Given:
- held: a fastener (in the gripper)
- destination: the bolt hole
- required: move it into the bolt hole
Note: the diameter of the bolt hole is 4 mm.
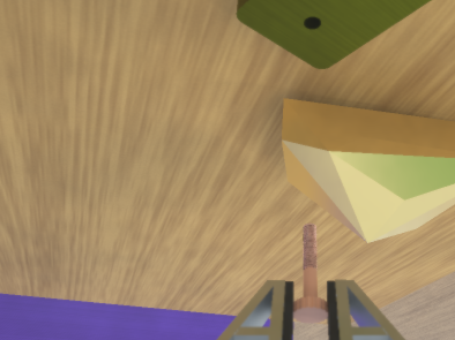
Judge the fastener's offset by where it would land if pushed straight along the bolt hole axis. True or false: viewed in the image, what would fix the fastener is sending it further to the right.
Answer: True

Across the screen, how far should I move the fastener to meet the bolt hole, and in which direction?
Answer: 1.0 mm to the right

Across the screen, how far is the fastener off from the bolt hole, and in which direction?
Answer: 1.0 mm to the left

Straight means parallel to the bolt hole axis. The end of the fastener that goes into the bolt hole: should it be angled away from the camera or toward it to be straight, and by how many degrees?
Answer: Toward the camera, 12°

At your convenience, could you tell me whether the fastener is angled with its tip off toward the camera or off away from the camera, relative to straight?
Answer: Away

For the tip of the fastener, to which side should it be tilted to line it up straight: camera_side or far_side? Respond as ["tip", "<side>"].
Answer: ["tip", "camera_side"]

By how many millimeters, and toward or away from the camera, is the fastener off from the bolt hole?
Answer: 17.8 mm away from the camera.
